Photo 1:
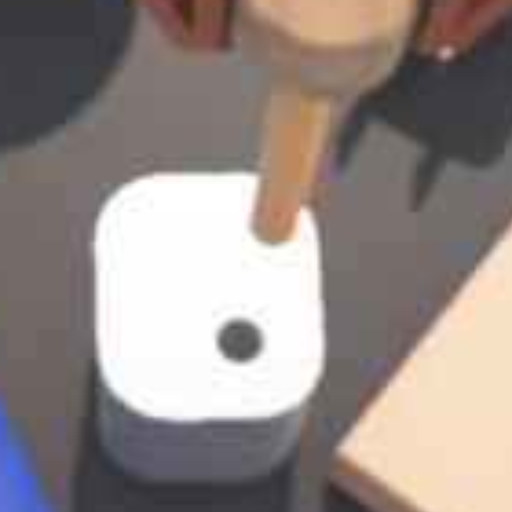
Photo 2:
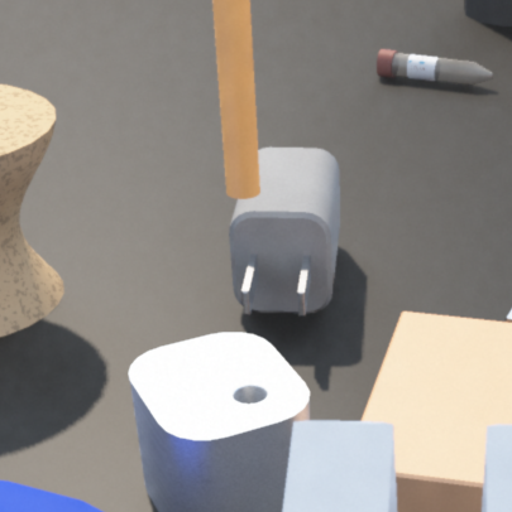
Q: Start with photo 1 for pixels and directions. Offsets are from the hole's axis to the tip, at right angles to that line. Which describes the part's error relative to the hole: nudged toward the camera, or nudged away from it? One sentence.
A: It's nudged toward the camera.

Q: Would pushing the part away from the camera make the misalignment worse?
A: No

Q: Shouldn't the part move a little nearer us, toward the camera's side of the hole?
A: No

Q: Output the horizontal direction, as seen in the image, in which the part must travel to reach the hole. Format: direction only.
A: left

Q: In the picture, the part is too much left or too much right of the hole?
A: Too much right
